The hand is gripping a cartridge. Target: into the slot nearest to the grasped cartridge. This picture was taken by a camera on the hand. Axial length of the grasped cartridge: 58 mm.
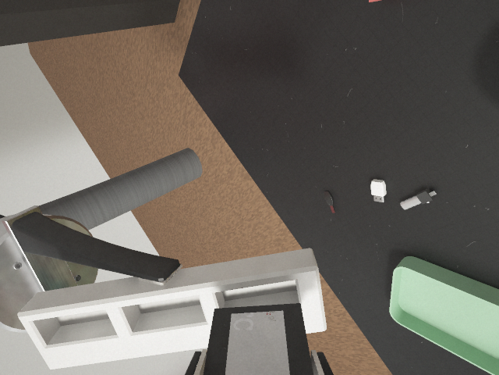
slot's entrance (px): [257, 301]
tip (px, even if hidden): [258, 317]
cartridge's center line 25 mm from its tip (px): [259, 369]
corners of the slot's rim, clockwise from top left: [214, 294], [295, 281], [300, 309], [222, 320]
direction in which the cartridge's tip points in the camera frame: [0.02, -0.37, 0.93]
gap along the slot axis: 9.8 mm
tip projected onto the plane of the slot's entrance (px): [258, 301]
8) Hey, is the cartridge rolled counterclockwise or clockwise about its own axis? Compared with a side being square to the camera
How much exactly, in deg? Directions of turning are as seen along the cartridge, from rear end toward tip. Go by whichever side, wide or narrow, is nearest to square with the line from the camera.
counterclockwise, 5°
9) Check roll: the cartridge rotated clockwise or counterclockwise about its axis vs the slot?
clockwise
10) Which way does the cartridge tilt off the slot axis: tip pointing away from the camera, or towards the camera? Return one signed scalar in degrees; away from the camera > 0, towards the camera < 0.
0
